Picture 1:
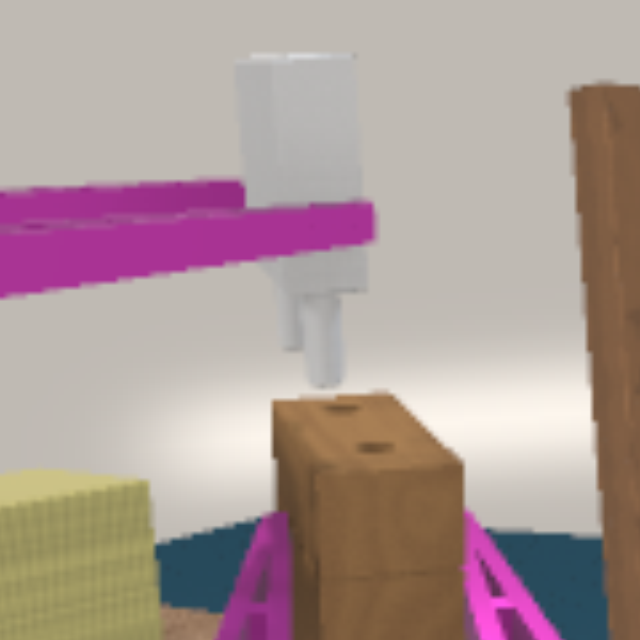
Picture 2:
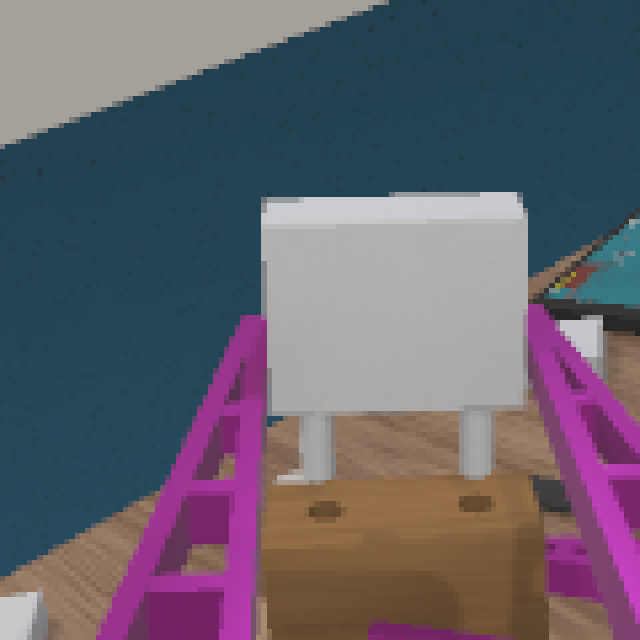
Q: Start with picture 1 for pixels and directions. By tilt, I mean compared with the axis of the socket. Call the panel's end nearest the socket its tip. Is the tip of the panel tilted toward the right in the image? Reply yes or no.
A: yes
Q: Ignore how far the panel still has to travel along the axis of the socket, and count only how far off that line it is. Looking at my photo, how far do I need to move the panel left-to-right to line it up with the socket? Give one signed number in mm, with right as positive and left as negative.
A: +5.9 mm
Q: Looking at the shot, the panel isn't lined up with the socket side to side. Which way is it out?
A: Left
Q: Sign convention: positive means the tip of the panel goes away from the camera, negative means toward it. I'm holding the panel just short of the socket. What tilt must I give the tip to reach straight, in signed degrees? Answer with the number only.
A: -2.2
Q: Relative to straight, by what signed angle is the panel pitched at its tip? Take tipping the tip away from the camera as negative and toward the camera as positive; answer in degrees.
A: -2.2°
